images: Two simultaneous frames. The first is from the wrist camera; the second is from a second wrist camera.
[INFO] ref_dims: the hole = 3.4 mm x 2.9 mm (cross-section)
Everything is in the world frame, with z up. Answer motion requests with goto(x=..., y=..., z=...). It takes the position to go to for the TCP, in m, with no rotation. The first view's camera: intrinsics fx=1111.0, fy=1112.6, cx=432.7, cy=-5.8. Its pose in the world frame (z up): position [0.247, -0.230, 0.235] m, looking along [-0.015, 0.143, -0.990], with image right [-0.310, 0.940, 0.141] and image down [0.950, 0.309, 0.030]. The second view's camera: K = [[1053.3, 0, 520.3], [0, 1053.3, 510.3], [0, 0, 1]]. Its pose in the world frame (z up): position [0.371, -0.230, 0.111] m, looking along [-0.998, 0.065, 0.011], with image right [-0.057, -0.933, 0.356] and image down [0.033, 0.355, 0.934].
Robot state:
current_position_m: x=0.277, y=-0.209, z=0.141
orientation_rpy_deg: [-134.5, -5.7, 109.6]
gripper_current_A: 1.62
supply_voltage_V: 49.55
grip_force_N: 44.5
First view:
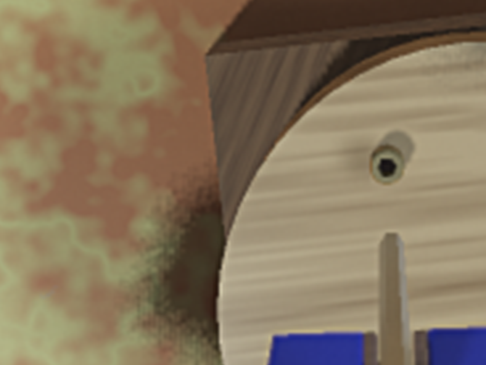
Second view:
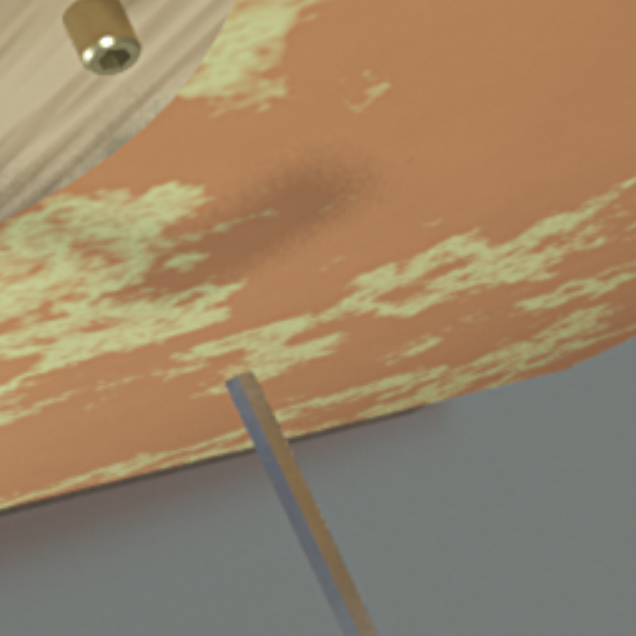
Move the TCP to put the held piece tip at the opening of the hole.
goto(x=0.273, y=-0.208, z=0.108)
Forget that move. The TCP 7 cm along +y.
goto(x=0.277, y=-0.139, z=0.141)
